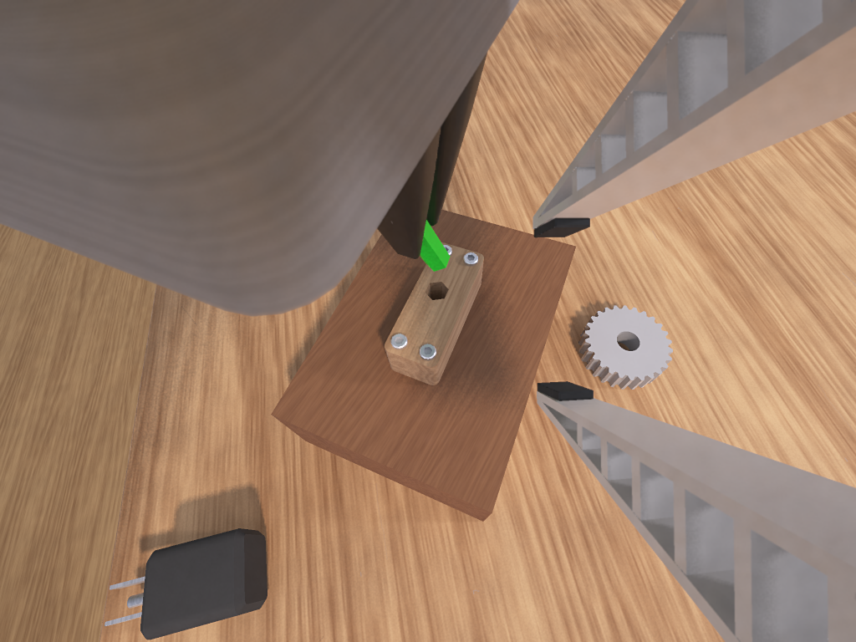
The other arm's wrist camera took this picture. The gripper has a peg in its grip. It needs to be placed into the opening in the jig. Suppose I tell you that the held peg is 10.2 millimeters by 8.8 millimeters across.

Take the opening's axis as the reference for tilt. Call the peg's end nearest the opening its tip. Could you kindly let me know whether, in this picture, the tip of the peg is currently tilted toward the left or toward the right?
The tip is tilted toward the right.

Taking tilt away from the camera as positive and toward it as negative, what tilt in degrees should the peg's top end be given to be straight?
+9°

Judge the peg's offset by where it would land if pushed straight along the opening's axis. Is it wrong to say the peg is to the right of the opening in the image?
No

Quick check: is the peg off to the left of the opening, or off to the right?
It's off to the right.
